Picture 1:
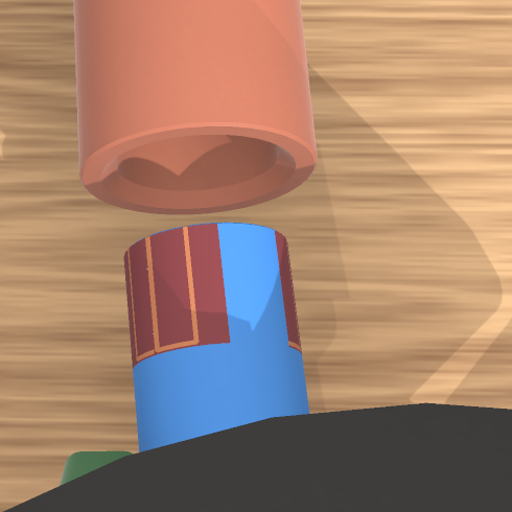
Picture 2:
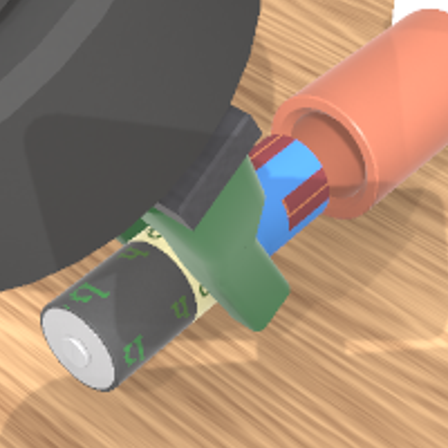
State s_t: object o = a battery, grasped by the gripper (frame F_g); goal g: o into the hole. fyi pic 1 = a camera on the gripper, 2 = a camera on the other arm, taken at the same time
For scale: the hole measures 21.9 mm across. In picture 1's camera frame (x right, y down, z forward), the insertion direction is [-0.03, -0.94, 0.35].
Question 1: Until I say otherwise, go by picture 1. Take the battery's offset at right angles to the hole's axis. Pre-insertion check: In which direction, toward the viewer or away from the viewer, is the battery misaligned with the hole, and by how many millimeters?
Toward the viewer, 2.0 mm
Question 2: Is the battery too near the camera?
Yes
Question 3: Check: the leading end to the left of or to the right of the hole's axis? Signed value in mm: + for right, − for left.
0.2
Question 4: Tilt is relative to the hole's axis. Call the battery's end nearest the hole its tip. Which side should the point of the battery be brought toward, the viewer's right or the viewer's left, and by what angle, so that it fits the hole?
The viewer's right, 2°
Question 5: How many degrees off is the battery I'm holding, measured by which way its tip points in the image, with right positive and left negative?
-2°
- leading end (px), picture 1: (204, 248)
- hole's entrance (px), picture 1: (197, 174)
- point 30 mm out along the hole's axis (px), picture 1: (213, 396)
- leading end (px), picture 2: (292, 176)
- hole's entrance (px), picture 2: (322, 160)
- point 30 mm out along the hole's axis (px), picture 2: (238, 223)
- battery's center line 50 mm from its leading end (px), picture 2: (145, 294)
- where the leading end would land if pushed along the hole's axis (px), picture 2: (322, 153)
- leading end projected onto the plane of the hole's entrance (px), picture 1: (199, 168)
